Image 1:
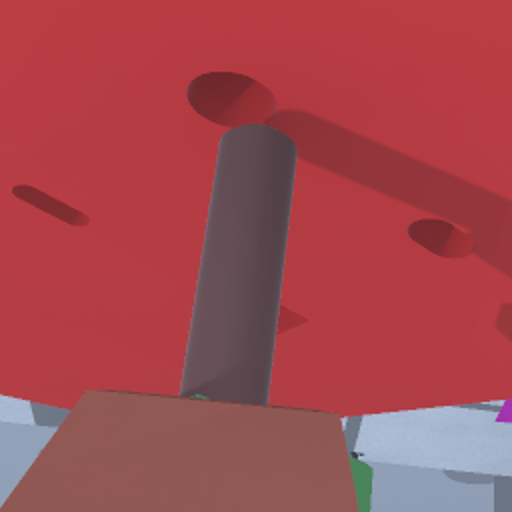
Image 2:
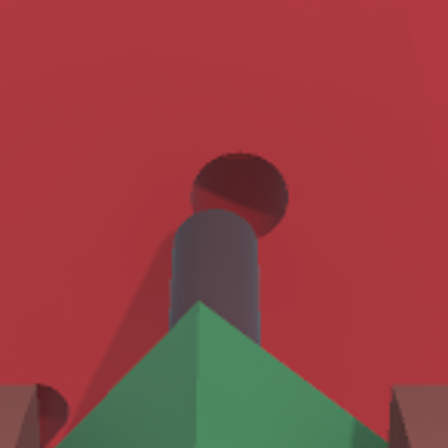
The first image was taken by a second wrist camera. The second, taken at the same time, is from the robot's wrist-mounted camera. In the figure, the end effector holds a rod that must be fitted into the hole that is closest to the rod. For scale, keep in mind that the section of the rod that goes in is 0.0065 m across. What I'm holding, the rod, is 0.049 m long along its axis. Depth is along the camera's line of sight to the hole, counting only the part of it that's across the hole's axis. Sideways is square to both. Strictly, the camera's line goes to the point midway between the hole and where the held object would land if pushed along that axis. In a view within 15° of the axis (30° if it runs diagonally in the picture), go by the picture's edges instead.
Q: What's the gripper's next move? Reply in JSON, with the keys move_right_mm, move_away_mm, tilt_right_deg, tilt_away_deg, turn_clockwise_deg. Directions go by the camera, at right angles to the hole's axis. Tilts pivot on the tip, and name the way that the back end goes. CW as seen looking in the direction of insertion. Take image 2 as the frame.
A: {"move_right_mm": 1.9, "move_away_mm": -2.6, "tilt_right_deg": 0, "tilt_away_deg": -2, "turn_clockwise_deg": 0}
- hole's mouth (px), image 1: [232, 100]
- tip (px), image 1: [259, 144]
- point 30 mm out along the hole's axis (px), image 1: [166, 418]
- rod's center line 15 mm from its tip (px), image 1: [238, 293]
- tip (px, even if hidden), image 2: [215, 244]
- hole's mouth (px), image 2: [239, 197]
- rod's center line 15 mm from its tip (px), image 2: [214, 342]
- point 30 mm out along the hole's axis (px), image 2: [242, 387]
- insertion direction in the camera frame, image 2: [0.00, -0.46, 0.89]
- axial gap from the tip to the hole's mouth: 2.9 mm
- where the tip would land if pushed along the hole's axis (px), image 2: [215, 229]
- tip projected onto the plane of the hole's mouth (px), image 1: [264, 118]
